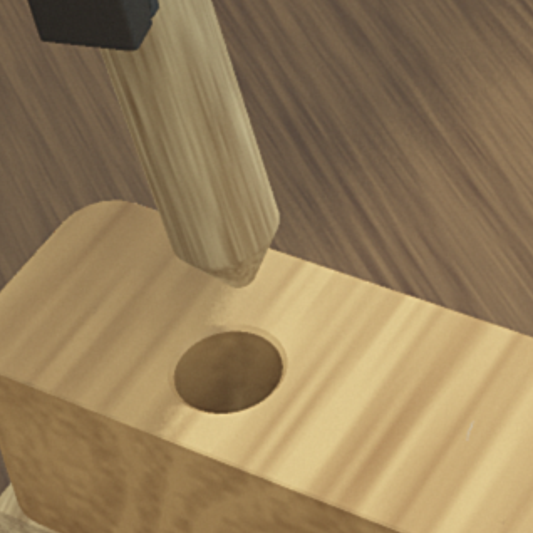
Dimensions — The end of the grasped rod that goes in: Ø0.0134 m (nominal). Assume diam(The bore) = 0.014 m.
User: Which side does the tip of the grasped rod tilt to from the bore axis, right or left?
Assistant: Right
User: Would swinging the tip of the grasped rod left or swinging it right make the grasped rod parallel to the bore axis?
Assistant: Left
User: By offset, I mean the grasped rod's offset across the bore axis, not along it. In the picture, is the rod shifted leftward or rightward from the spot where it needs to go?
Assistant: It's shifted rightward.
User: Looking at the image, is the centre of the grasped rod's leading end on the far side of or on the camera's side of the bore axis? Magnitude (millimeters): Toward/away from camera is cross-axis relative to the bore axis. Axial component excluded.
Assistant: Camera's side, 2 mm
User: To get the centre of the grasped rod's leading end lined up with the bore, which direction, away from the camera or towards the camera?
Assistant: Away
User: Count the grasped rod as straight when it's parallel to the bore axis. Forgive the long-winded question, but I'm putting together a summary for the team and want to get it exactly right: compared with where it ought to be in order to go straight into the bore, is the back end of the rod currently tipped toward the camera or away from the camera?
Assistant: Away
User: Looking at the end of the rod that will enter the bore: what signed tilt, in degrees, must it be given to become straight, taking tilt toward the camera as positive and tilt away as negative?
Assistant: -4°
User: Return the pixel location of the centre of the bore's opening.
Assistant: (227, 368)
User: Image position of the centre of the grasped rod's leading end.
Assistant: (241, 278)
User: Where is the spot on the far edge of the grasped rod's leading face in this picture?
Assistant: (239, 268)
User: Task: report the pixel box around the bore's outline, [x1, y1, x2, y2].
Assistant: [173, 327, 282, 410]
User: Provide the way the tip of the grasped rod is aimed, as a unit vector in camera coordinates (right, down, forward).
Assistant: [0.22, 0.78, 0.59]
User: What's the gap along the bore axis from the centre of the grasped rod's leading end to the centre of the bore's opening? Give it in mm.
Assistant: 17 mm
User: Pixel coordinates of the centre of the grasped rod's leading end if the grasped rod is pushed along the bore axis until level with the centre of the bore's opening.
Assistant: (259, 370)
